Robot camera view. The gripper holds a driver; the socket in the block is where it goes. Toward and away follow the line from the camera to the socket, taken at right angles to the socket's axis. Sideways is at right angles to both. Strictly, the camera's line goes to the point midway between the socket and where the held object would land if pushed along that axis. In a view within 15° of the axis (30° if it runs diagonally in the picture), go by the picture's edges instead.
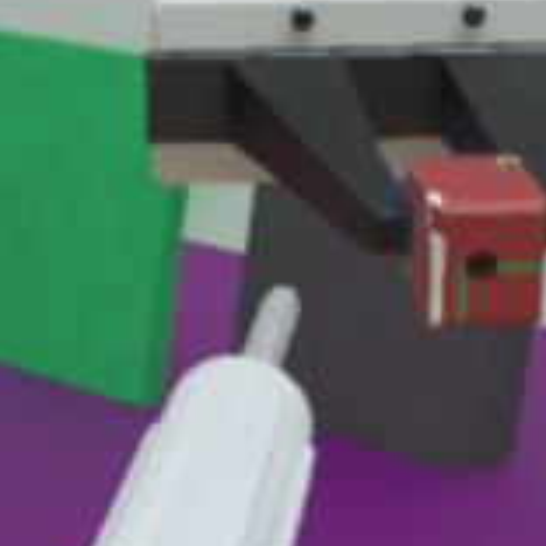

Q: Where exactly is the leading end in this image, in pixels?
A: [282, 301]
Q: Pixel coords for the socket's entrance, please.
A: [481, 267]
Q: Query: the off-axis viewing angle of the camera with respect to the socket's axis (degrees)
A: 22
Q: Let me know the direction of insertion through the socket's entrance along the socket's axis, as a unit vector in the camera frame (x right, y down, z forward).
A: [-0.02, -0.34, 0.94]
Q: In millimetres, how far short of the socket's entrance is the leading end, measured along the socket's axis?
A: 12.5 mm
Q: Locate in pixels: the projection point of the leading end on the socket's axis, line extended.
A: [498, 298]
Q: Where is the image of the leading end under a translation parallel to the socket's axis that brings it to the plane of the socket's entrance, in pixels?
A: [275, 270]
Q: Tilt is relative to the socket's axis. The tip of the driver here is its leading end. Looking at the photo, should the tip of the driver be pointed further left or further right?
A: It should be pointed further left.
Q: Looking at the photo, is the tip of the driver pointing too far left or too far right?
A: It's pointing too far right.
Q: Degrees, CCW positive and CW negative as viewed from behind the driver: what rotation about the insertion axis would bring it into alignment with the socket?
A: -18°
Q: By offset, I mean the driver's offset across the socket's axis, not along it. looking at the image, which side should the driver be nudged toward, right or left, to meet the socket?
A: right
